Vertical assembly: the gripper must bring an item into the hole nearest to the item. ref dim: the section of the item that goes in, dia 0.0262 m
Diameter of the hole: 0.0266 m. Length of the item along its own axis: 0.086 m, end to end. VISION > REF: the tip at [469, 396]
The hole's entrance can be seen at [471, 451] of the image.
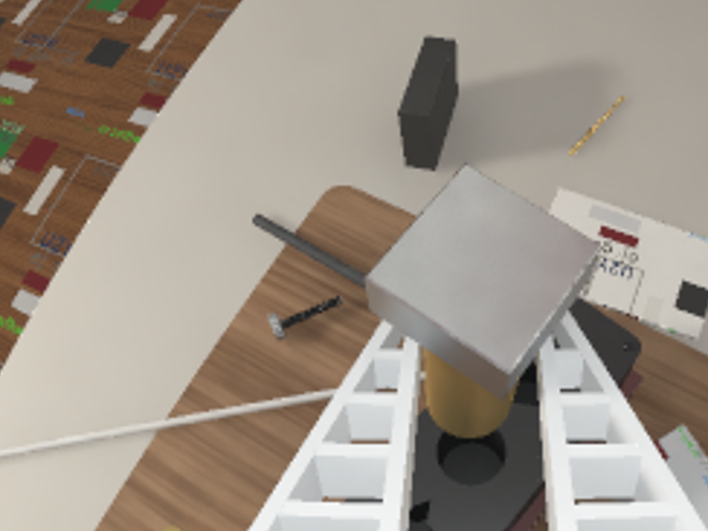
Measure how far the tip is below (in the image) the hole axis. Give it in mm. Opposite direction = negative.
-2.3
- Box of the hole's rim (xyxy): [436, 418, 506, 485]
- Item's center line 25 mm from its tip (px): [472, 367]
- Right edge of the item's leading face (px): [511, 397]
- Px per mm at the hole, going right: 2.6
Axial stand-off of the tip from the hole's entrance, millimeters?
Hard to tell from nearly end-on: about 40 to 70 mm. A look from the side would help.
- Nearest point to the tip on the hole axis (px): [469, 404]
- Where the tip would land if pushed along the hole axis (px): [470, 445]
